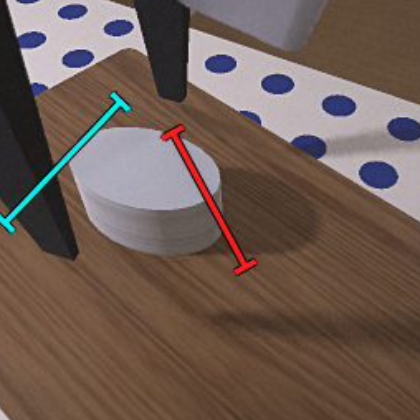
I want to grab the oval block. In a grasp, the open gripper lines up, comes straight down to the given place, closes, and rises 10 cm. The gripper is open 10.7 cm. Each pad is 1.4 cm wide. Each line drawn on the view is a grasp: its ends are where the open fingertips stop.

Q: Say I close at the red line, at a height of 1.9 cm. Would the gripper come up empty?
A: Yes.
